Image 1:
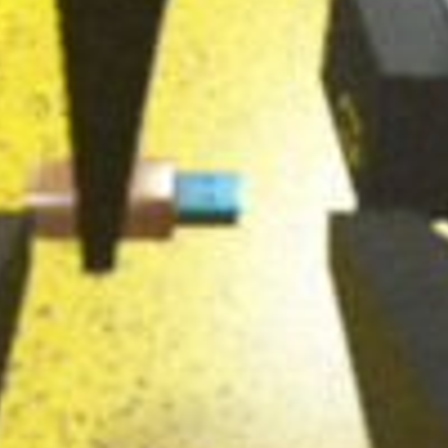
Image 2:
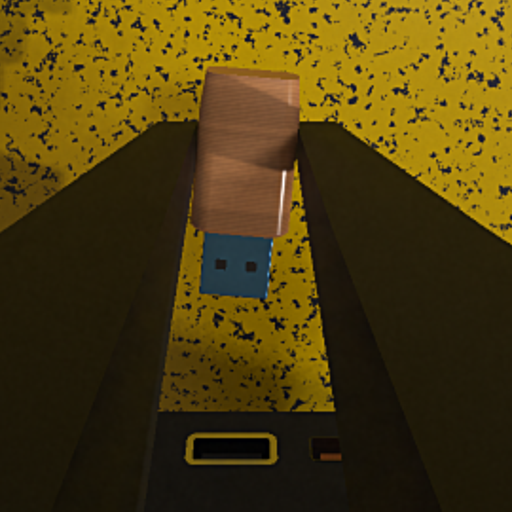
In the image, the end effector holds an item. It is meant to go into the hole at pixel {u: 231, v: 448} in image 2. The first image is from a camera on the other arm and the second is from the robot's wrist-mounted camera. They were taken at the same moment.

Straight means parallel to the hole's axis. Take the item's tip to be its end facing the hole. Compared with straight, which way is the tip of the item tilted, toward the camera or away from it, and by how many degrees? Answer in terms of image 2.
Toward the camera, 4°

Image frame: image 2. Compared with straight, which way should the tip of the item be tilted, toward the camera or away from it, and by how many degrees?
Away from the camera, 4°

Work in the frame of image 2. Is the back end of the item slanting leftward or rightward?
It slants rightward.

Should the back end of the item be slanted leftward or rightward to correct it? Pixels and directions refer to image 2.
It should be slanted leftward.

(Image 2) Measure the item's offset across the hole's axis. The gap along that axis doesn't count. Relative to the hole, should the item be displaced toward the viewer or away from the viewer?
Toward the viewer
